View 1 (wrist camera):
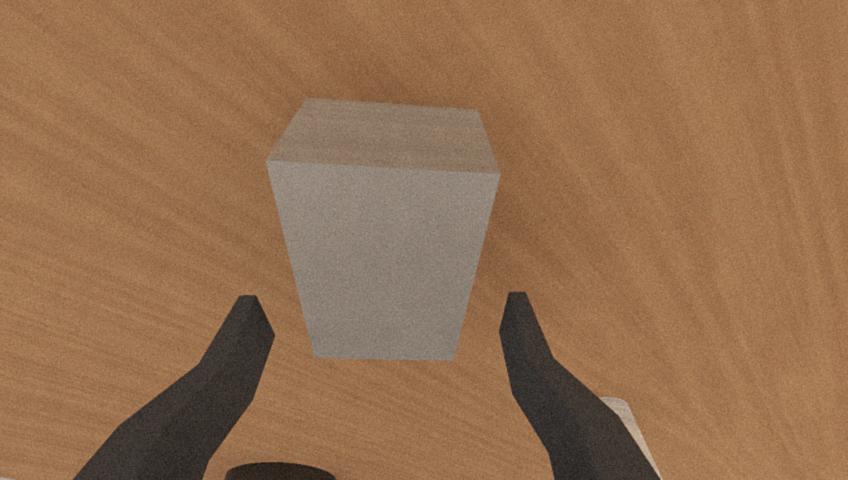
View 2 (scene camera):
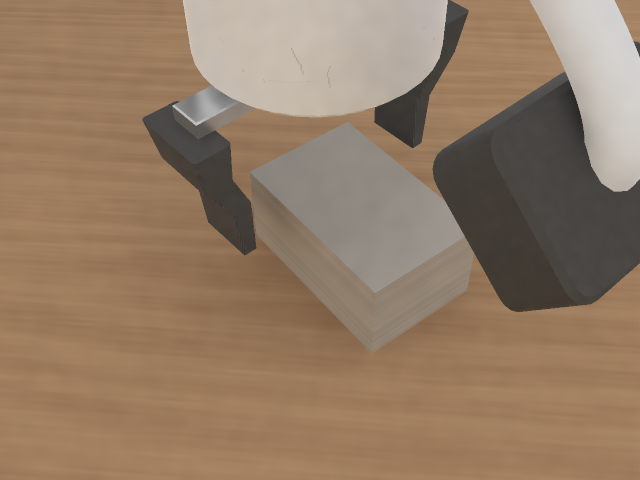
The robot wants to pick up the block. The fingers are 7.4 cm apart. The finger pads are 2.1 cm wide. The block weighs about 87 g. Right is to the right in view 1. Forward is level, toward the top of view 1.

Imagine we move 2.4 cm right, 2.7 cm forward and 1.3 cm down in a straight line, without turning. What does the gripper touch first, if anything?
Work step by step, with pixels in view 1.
Path of the gripper's tip: (385, 315) to (465, 221)
Height above the table: 2.4 cm to 1.1 cm
After 2.7 cm, a finger hits the block at (306, 322).
Answer: The block
